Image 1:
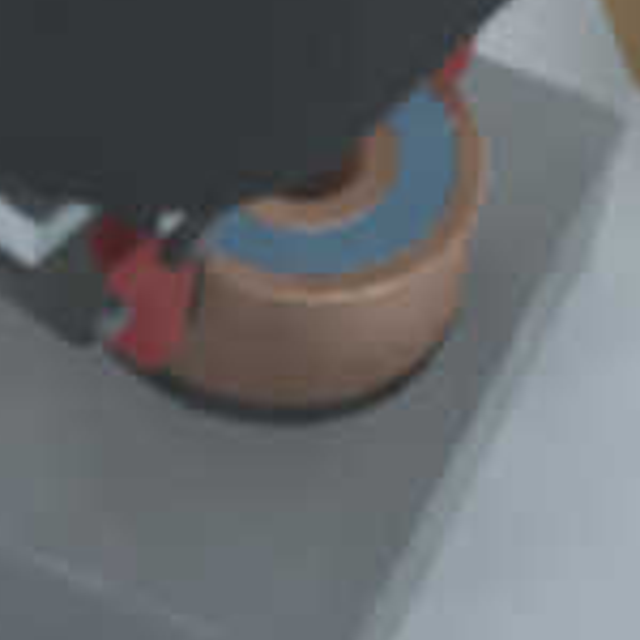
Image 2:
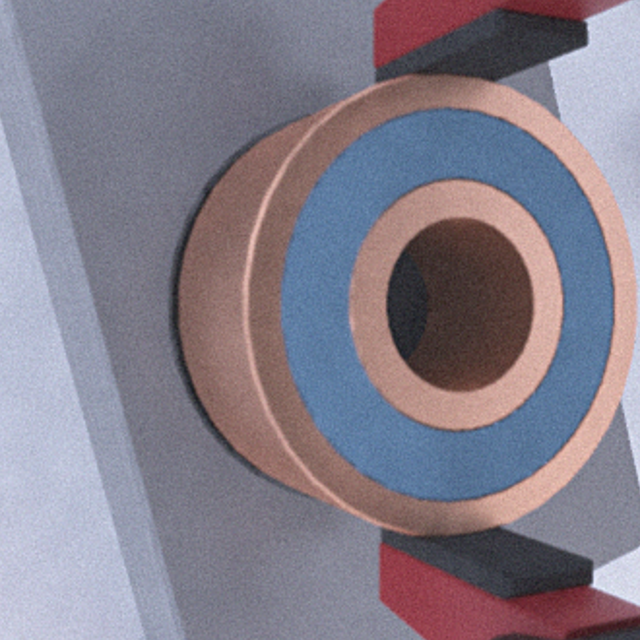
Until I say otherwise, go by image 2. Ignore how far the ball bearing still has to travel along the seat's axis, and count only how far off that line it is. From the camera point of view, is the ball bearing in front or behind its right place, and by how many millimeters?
In front, 0.8 mm
